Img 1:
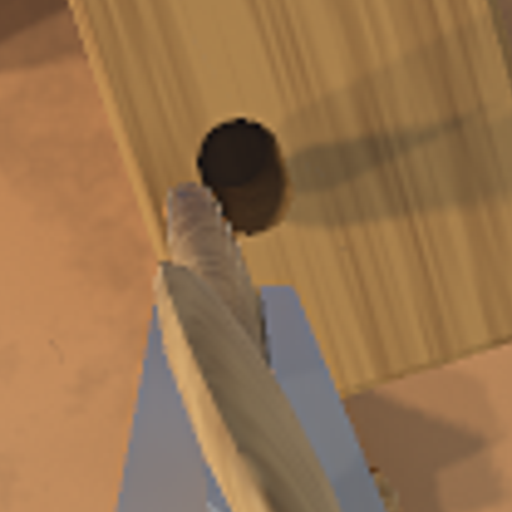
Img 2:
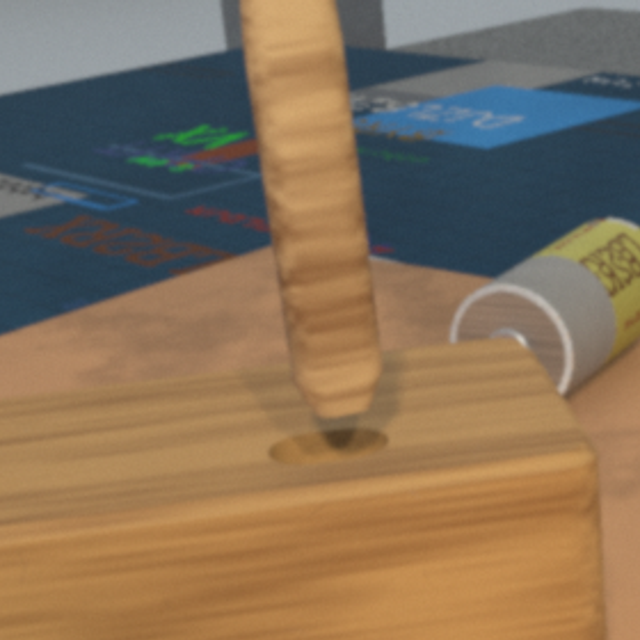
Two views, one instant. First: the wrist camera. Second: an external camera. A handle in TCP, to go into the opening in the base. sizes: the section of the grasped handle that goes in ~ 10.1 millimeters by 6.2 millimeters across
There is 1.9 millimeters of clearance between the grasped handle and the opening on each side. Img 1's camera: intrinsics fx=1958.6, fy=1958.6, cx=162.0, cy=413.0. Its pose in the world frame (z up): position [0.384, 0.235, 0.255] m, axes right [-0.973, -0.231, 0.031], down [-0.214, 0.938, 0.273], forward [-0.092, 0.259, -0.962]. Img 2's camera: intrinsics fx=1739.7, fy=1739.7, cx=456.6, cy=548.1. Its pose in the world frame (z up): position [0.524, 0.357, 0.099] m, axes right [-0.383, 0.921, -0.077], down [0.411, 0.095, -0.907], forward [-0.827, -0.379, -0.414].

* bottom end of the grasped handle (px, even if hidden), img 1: (197, 219)
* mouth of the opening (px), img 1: (245, 177)
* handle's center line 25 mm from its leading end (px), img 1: (208, 257)
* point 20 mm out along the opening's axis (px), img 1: (258, 206)
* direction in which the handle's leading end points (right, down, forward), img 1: [-0.03, -0.25, 0.97]
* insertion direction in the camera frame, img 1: [-0.03, -0.27, 0.96]
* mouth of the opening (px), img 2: (328, 445)
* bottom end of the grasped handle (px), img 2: (343, 409)
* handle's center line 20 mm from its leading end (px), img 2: (318, 231)
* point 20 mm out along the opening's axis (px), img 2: (308, 276)
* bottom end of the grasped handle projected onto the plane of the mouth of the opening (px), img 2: (349, 464)
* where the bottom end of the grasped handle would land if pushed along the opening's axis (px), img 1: (194, 209)
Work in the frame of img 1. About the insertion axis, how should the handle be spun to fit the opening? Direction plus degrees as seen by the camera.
CW 10.1°
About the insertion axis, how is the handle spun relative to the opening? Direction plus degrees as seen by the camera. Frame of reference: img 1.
CCW 10.1°
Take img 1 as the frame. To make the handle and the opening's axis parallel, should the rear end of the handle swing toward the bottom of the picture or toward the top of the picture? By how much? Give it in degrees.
1.3° down
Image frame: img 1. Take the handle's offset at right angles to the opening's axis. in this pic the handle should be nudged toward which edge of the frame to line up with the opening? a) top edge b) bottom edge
a
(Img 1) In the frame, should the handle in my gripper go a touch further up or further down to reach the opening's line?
up
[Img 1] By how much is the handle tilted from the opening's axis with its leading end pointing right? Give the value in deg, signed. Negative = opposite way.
+0.3
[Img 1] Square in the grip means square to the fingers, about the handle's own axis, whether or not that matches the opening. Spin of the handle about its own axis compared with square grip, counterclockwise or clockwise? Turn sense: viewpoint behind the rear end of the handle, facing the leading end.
counterclockwise
